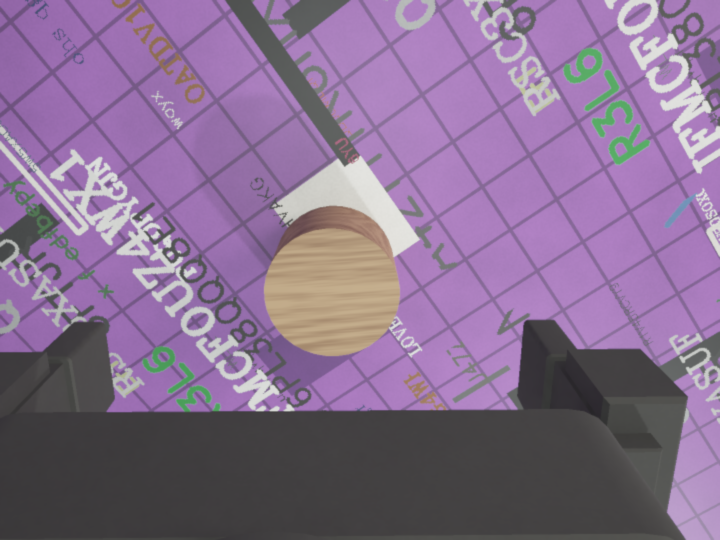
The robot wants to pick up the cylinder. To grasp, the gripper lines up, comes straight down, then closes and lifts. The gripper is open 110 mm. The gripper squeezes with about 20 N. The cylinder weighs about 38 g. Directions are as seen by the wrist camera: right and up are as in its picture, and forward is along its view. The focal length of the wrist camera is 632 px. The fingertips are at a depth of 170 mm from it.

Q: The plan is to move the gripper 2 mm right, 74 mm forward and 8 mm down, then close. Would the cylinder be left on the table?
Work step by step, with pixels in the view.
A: Open fingertips: (191, 355) and (475, 354)
Their height above the table: 22 mm
Way in: clear.
The fingers overlap it by 14 mm from their tips.
They meet a corner or a slope.
That's too steep for friction to hold.
Answer: Yes

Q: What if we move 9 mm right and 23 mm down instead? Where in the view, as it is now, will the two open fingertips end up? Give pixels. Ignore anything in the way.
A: (143, 447) and (552, 444)
